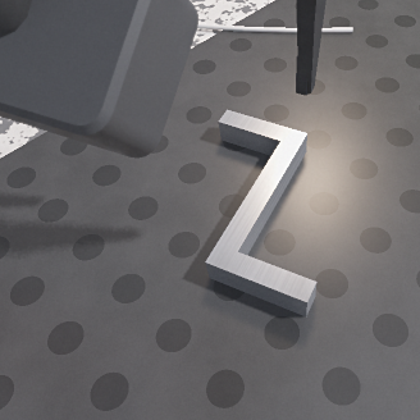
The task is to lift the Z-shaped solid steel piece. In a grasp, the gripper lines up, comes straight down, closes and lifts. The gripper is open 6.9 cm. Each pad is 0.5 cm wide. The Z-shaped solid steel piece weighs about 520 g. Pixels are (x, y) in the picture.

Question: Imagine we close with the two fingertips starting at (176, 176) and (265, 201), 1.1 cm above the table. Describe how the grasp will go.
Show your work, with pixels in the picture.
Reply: Way in: a finger hits the Z-shaped solid steel piece at (273, 192).
Answer: A finger hits the Z-shaped solid steel piece on the way in.
